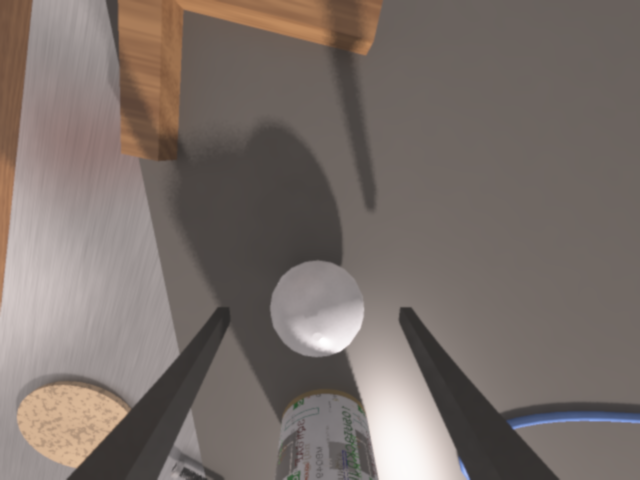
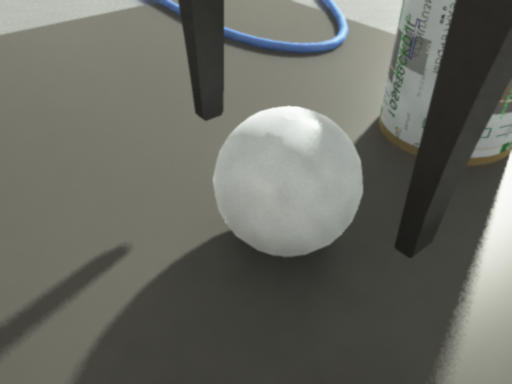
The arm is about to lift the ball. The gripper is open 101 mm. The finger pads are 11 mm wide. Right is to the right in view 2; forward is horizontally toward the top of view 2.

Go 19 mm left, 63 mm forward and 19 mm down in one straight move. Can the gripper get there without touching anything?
No
